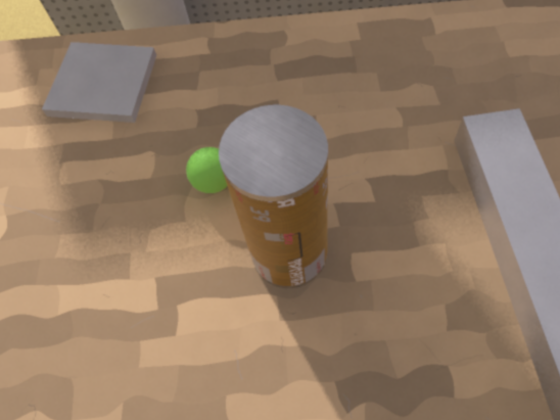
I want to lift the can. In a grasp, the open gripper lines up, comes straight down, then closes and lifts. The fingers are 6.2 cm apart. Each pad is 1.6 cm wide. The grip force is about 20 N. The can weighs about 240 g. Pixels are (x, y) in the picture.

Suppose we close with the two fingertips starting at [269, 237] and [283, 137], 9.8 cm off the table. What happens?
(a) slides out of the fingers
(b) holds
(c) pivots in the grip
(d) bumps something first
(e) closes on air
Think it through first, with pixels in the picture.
Way in: clear.
The fingers overlap it by 3.6 cm from their tips.
Width at the pads: 5.2 cm
Once gripped, the pads press on it head-on.
Weight: about 240 g
Center of mass: [283, 209], 0.1 cm horizontally from the middle of where it's gripped
The pads can hold that.
Answer: b
